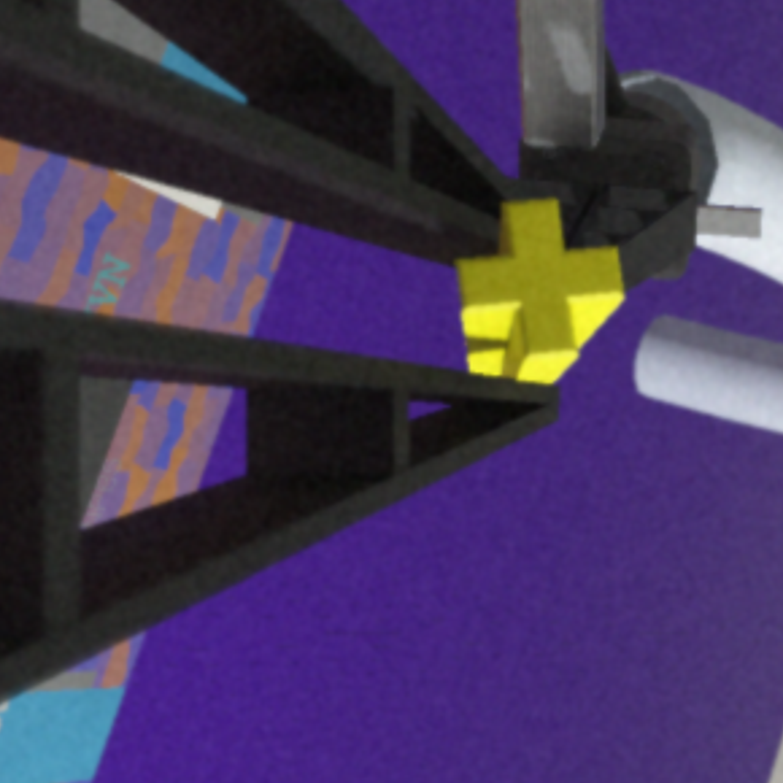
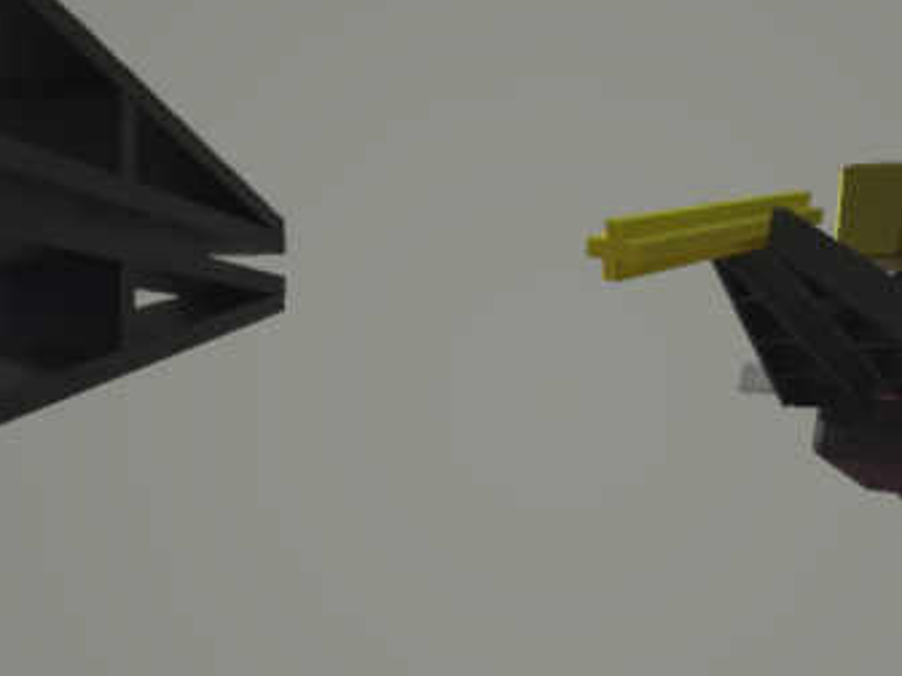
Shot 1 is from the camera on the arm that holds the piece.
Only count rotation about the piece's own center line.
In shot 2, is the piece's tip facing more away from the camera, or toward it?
toward

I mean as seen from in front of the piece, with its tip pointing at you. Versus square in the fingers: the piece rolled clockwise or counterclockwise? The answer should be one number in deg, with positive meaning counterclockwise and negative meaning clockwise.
-8

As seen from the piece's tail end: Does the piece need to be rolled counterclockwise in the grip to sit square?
no

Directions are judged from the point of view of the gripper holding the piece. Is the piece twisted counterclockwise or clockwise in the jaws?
counterclockwise
